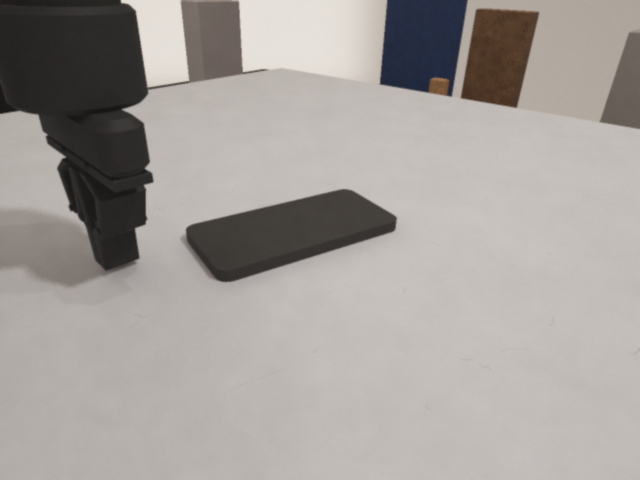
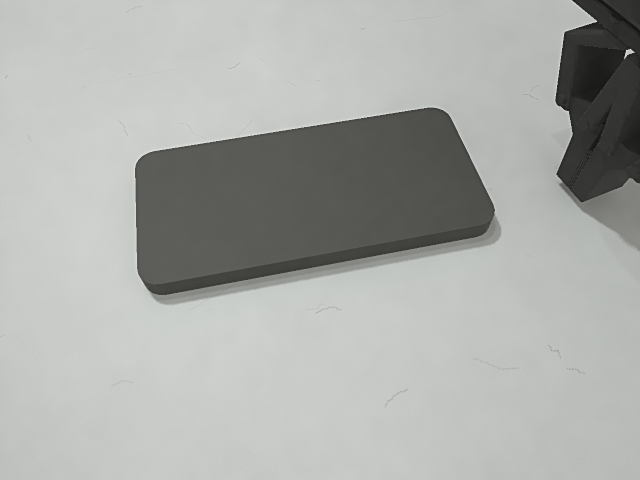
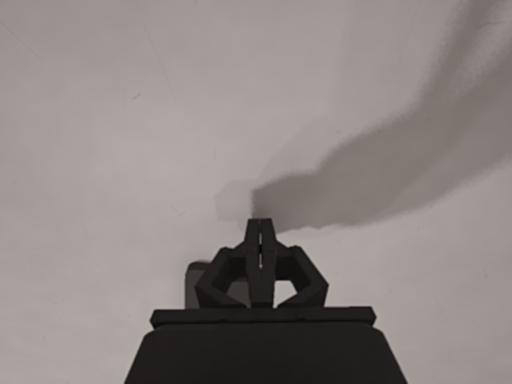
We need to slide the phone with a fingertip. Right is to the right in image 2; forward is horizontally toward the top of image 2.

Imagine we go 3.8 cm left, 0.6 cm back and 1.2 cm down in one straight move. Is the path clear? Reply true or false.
false
